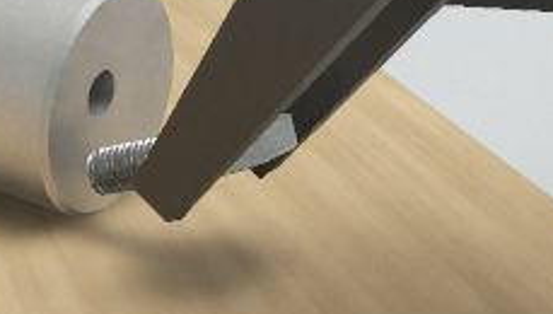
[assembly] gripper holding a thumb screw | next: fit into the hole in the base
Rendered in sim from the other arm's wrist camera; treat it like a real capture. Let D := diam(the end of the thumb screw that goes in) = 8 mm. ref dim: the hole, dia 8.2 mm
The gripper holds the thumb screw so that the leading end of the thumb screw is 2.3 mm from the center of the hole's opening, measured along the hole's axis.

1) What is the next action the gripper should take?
Swing the thumb screw's rear end 23 deg toward the bottom of the picture and 8 deg further from the camera, pivoting on its tip. Shift the thumb screw 12.6 mm toward the top of the picture and 2.7 mm nearer to the camera. Then slide it straight in.
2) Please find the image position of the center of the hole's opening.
[101, 94]
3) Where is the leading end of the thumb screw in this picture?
[98, 172]
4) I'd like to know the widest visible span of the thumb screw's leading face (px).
46
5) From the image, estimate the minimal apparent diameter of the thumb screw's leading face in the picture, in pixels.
26
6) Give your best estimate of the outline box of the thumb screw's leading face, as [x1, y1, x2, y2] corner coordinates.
[85, 150, 112, 195]
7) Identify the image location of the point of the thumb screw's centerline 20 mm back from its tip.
[200, 153]
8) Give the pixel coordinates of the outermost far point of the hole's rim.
[112, 98]
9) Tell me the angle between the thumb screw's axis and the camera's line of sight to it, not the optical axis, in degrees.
56
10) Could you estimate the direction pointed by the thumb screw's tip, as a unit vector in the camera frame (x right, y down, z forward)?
[-0.78, 0.14, 0.61]
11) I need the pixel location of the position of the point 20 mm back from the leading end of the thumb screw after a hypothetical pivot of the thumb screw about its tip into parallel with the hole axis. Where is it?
[203, 205]
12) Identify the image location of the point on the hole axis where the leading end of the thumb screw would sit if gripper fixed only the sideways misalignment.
[113, 97]
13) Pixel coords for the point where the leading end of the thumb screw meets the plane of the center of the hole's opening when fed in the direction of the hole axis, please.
[87, 169]
